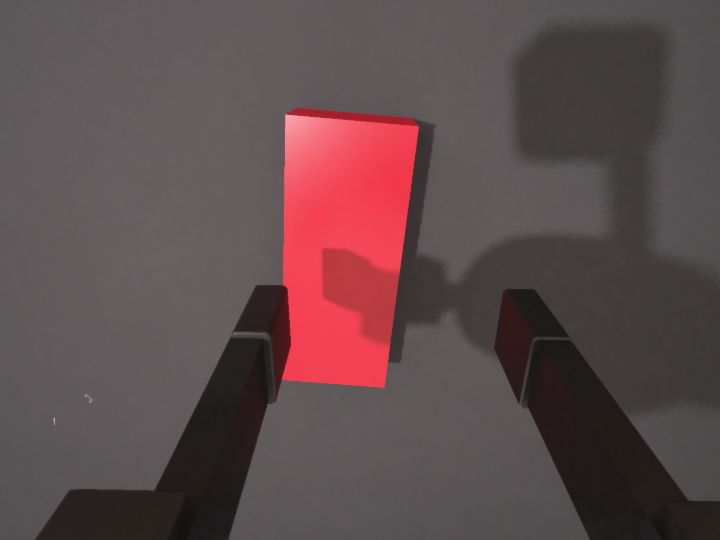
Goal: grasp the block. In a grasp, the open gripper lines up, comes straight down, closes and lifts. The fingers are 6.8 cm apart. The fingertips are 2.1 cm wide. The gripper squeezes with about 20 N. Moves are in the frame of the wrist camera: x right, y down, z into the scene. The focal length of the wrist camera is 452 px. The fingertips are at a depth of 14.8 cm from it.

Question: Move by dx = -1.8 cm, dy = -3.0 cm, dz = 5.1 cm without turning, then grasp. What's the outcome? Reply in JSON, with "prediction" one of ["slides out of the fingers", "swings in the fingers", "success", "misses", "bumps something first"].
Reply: {"prediction": "success"}
